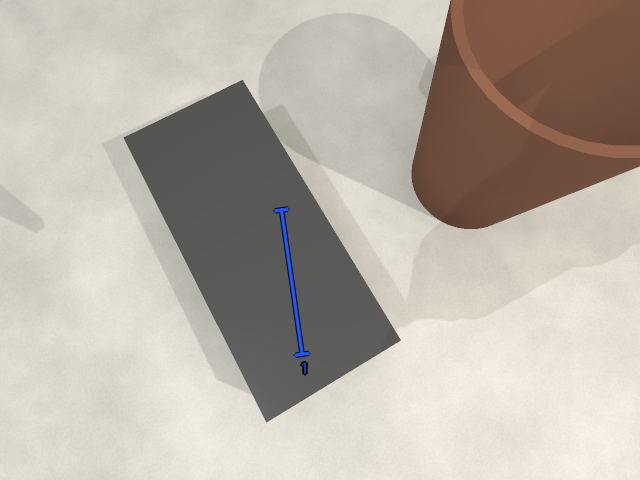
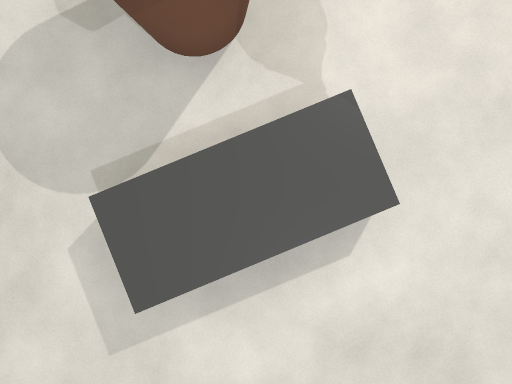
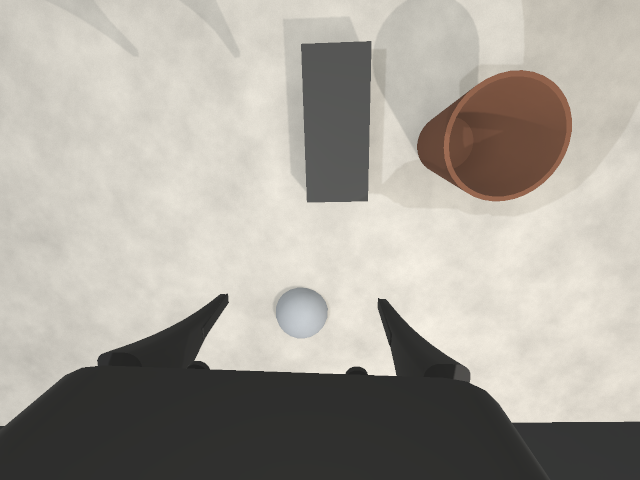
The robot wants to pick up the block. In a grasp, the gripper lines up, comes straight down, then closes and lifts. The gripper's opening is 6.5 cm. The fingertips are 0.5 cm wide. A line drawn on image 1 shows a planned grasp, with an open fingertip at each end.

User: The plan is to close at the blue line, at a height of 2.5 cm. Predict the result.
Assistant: A finger hits the block on the way in.
